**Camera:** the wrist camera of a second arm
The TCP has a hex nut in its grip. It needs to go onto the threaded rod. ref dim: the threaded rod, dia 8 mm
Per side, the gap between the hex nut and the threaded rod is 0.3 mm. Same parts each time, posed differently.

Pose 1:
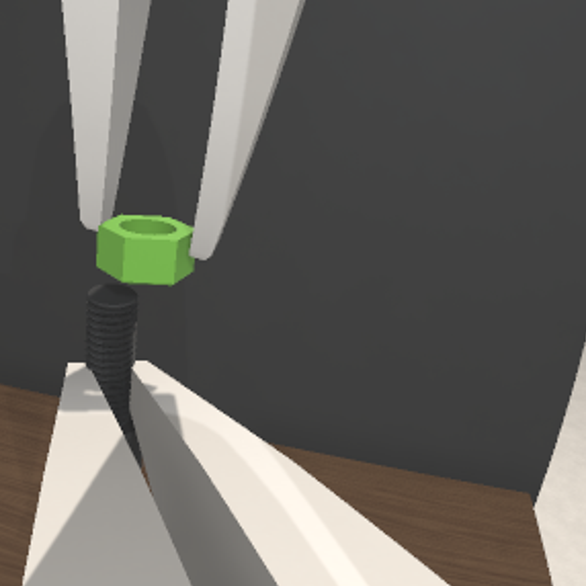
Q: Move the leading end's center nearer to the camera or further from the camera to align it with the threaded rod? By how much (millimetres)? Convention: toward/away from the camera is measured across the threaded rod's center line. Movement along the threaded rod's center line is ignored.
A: nearer, 2.3 mm

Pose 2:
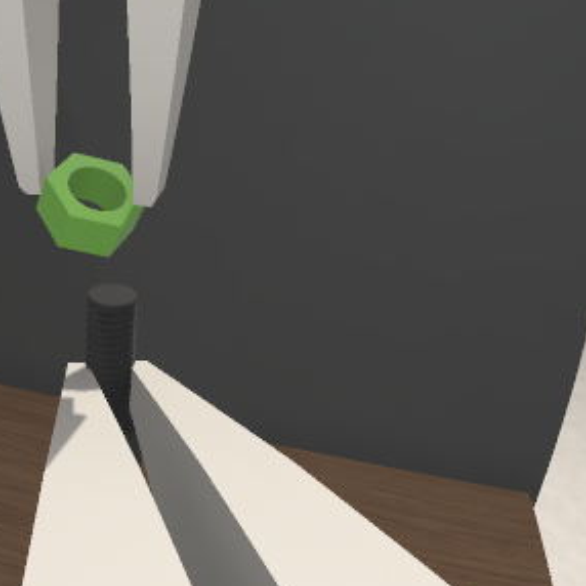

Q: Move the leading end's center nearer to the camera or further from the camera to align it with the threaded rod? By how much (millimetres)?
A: nearer, 2.1 mm

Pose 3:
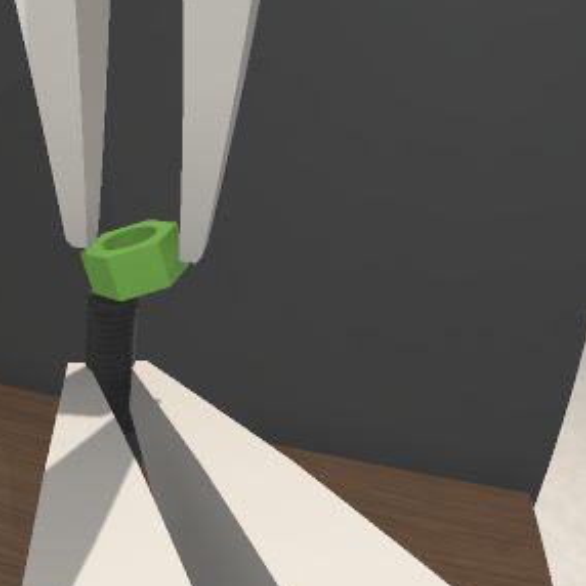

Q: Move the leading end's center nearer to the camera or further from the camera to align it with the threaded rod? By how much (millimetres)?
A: further, 0.7 mm

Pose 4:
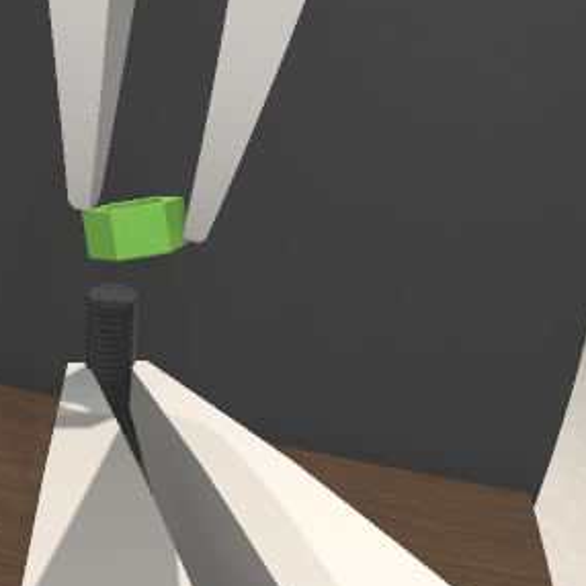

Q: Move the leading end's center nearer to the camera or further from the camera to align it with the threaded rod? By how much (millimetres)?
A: further, 1.2 mm
